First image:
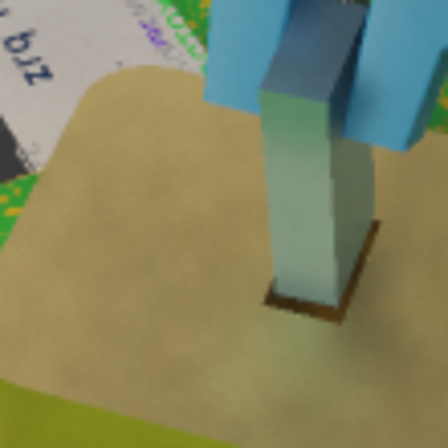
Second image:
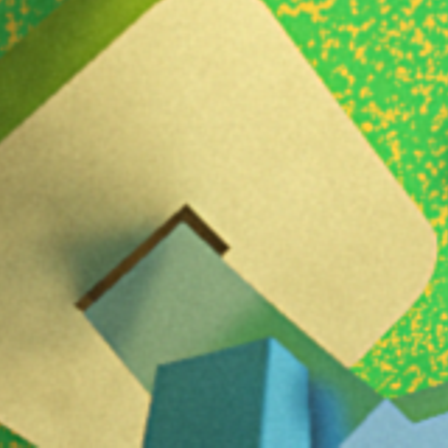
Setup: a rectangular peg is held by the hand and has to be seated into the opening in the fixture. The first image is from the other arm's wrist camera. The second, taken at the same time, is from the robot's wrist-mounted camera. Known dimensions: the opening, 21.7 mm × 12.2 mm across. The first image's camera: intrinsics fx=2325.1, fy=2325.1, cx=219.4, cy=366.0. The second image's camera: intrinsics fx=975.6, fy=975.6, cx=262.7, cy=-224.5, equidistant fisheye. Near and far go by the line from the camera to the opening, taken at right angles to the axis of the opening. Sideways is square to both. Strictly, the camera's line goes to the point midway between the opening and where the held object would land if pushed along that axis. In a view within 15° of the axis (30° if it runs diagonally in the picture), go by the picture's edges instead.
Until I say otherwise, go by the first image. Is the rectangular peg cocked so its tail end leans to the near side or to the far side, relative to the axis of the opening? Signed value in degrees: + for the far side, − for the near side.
-1
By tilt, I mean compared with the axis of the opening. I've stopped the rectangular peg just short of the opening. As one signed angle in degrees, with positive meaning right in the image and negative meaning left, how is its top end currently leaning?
-5°
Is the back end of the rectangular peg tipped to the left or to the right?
left
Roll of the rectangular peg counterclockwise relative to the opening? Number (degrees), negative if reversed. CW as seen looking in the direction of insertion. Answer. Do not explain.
-1
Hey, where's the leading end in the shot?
(325, 252)
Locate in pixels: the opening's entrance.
(322, 262)
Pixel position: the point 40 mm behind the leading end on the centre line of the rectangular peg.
(315, 61)
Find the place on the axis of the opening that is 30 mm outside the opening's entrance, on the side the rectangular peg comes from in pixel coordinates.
(333, 121)
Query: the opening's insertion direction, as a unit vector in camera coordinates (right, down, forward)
[-0.01, 0.62, 0.78]
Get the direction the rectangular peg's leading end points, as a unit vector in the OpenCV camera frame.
[0.07, 0.62, 0.78]
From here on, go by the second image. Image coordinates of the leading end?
(150, 284)
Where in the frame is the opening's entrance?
(154, 276)
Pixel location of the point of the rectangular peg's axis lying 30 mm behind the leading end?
(275, 410)
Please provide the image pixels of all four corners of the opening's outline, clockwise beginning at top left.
(72, 304), (186, 201), (232, 247), (124, 346)
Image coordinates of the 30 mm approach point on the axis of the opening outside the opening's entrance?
(263, 398)
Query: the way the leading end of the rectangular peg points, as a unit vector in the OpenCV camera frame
[-0.57, -0.13, 0.81]
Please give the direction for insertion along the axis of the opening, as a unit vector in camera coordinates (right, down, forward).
[-0.51, -0.09, 0.86]
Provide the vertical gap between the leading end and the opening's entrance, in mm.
0.9 mm
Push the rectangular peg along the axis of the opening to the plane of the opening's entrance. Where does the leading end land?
(148, 281)
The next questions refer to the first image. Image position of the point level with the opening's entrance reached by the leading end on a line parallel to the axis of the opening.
(325, 256)
